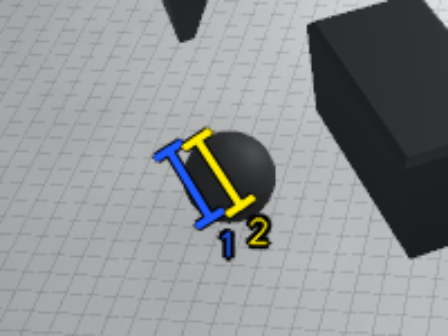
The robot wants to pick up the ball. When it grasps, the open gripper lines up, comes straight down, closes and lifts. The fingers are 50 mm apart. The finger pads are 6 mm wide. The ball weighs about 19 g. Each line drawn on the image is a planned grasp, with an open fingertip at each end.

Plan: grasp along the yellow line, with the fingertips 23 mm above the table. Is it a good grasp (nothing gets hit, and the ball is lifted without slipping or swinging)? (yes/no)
yes
